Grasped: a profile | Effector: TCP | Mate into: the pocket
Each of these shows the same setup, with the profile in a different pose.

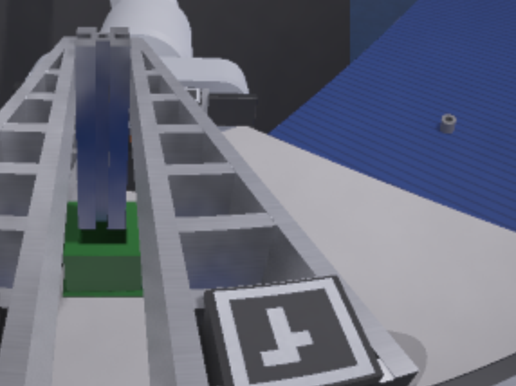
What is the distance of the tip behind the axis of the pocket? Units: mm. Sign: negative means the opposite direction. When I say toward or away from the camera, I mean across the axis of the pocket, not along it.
0
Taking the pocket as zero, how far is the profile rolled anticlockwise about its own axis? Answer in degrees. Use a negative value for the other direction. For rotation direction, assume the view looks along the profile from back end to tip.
0
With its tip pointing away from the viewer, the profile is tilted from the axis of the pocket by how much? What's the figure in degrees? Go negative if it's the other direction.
-6

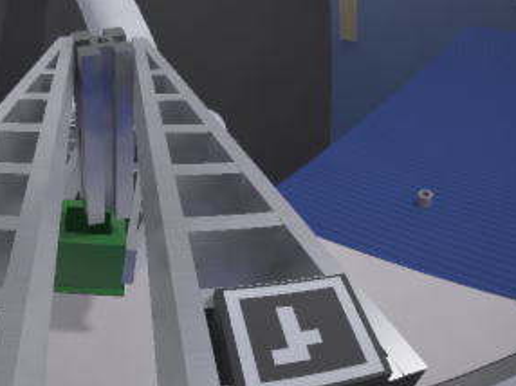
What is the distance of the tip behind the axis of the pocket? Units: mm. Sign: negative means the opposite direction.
-1
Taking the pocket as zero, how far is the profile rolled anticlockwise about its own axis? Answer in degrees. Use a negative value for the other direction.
+13
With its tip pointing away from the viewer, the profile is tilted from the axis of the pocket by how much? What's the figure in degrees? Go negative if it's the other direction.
+11

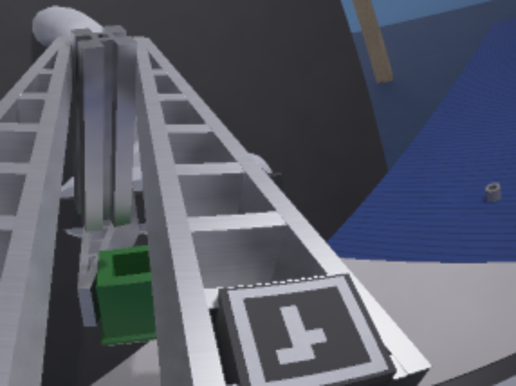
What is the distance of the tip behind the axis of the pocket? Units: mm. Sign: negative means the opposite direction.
+6
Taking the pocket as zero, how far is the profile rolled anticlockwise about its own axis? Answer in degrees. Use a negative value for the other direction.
+17
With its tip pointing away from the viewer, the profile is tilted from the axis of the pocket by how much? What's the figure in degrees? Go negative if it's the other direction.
+18

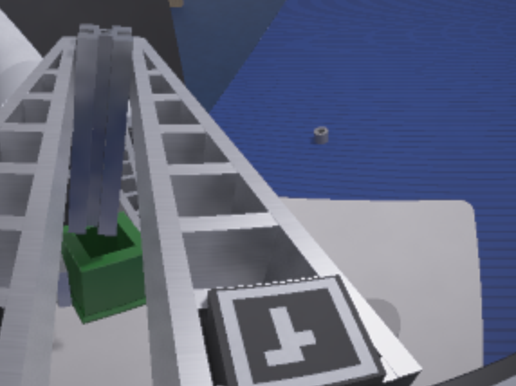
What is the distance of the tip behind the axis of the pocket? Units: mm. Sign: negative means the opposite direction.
-2
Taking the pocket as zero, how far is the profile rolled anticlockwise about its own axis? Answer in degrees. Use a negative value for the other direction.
-23
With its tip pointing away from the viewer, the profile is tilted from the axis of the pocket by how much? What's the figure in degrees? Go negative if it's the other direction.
+1

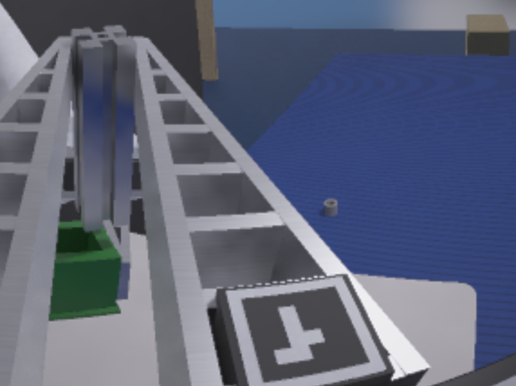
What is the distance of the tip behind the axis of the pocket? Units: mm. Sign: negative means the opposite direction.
+4
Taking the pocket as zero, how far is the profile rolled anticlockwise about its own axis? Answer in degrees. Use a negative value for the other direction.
-1
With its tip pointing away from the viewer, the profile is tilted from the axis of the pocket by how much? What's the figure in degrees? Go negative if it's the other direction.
+13

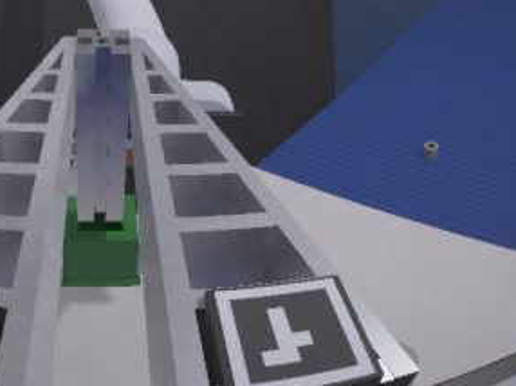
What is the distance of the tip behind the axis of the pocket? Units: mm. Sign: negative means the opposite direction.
-5
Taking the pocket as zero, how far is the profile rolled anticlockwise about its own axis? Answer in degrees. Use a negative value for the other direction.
-1
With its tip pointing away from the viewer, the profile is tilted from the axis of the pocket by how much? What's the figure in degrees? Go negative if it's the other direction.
+6
